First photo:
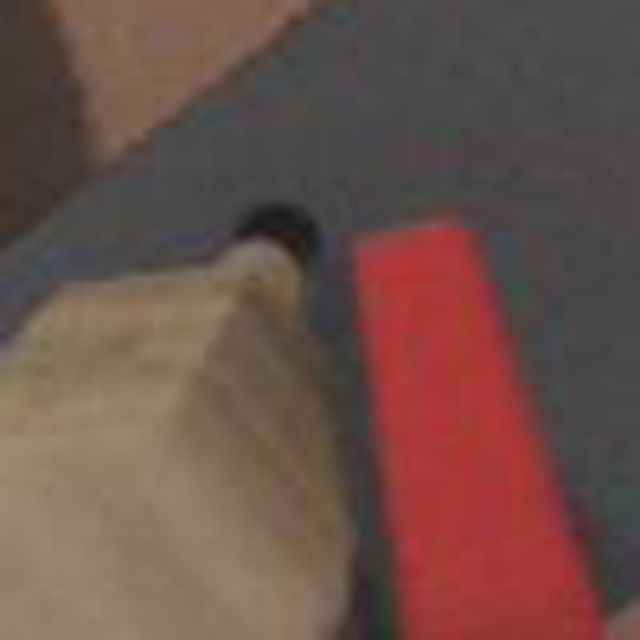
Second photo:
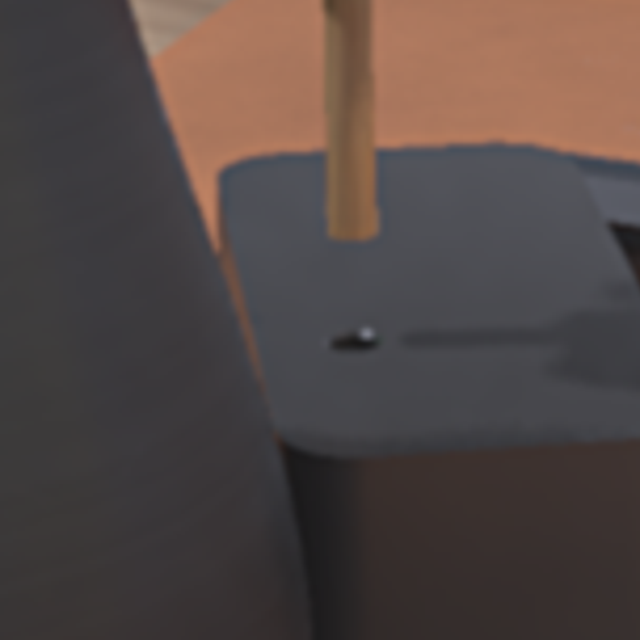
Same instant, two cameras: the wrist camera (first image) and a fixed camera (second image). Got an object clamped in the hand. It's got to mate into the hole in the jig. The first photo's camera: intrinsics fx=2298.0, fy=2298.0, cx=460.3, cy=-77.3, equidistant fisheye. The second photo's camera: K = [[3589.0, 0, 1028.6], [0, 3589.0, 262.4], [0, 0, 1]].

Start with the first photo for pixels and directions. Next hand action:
It's lined up and straight, so push it straight in.
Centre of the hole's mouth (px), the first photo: (276,246)
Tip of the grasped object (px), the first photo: (257,284)
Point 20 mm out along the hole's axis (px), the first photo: (238,321)
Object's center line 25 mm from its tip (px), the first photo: (200,404)
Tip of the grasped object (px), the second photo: (351,232)
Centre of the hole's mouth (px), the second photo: (354,341)
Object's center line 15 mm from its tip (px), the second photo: (349,78)
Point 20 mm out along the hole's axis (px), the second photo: (349,140)
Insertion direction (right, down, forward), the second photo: [-0.05, 0.94, 0.35]
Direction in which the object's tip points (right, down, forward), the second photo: [-0.05, 0.94, 0.34]
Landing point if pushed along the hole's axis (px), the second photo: (354,341)
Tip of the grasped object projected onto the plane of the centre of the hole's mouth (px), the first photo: (276,246)
